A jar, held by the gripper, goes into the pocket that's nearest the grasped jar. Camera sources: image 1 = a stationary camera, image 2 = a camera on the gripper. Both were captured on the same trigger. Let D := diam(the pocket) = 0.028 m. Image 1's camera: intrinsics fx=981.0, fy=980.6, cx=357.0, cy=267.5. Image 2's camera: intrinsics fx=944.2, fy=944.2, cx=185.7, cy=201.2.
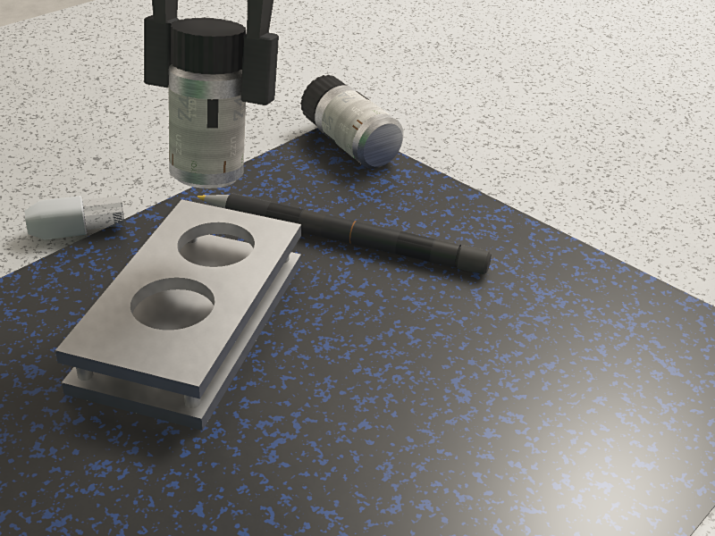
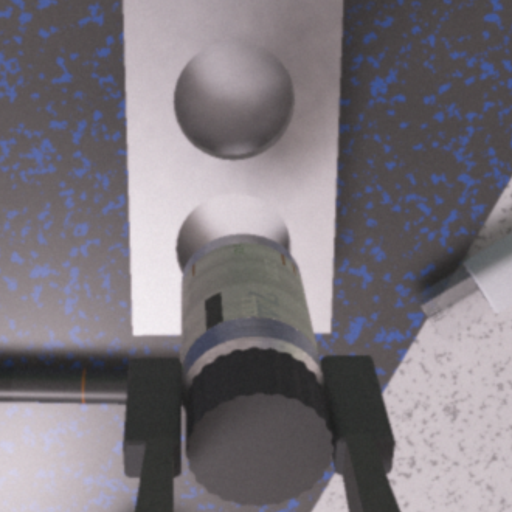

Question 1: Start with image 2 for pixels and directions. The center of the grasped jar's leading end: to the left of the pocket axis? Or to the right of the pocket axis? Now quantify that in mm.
0.6 mm right
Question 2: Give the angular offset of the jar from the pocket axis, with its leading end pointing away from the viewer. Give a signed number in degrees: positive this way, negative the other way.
-10
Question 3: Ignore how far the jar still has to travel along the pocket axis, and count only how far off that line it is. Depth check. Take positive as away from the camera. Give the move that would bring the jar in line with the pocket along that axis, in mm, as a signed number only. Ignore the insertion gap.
+4.6
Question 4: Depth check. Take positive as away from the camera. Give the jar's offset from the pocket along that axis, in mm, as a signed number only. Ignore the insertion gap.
-4.6
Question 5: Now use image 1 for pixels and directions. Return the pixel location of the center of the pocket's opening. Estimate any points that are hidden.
(216, 243)
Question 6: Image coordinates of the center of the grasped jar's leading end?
(206, 176)
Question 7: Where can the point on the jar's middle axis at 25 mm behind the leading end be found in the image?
(207, 105)
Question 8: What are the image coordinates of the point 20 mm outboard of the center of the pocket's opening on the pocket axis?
(213, 197)
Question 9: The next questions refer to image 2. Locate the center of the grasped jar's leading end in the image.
(240, 280)
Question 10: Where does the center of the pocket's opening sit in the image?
(233, 249)
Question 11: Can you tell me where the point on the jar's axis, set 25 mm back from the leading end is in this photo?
(248, 353)
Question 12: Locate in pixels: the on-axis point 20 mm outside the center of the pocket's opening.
(237, 280)
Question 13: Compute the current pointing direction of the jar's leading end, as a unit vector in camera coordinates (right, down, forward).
[-0.01, -0.46, 0.89]
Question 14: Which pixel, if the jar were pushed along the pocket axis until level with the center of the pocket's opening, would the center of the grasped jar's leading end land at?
(233, 231)
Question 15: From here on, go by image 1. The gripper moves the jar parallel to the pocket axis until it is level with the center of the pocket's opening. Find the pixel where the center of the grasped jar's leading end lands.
(210, 251)
